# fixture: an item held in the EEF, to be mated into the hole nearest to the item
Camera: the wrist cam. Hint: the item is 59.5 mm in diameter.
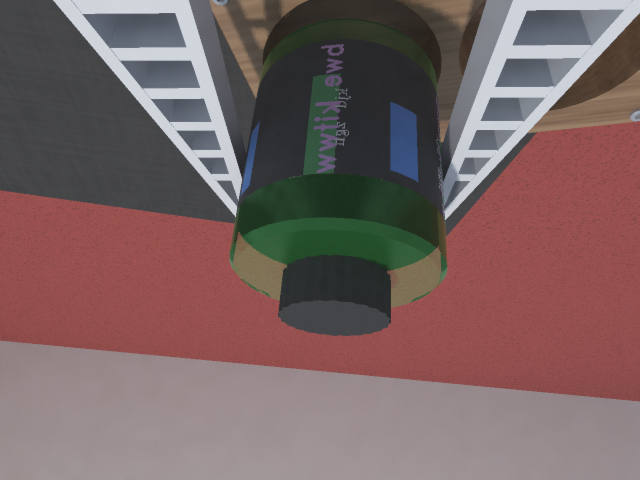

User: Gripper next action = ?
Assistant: It's lined up and straight, so slide it straight in.
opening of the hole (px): (350, 73)
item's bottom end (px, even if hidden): (347, 90)
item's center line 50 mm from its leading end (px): (340, 216)
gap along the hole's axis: 8.6 mm
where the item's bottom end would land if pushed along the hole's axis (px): (348, 72)
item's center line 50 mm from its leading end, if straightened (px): (340, 215)
